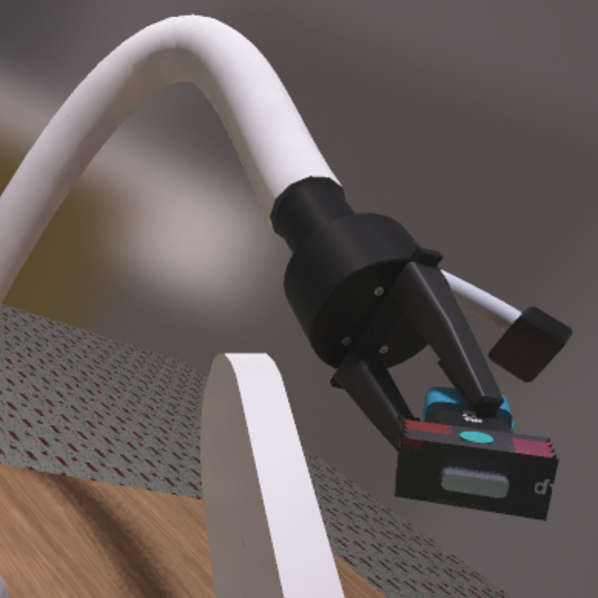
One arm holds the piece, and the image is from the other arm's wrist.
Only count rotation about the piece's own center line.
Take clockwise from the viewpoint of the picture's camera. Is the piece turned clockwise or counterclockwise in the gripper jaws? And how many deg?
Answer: counterclockwise, 23 deg
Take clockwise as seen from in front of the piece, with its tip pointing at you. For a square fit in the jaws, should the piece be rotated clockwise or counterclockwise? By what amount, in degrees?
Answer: clockwise, 23 deg
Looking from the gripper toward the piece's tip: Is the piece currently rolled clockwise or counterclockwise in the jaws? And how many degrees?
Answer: clockwise, 23 deg
